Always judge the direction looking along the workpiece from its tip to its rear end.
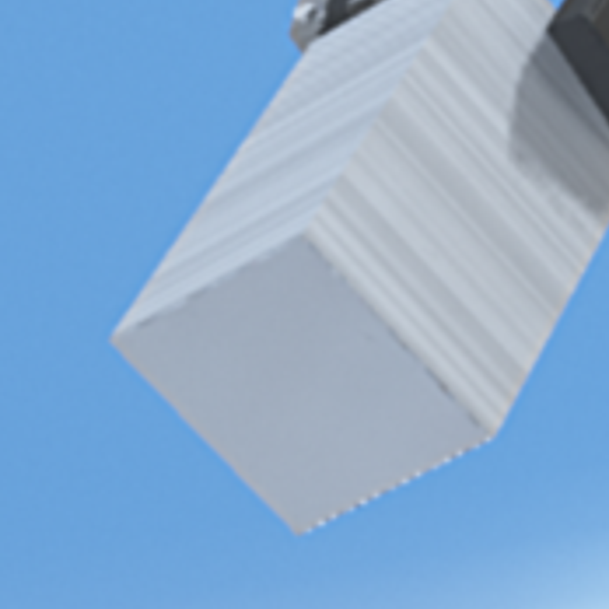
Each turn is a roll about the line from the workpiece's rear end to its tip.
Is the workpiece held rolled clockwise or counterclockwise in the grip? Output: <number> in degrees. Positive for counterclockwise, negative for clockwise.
+9
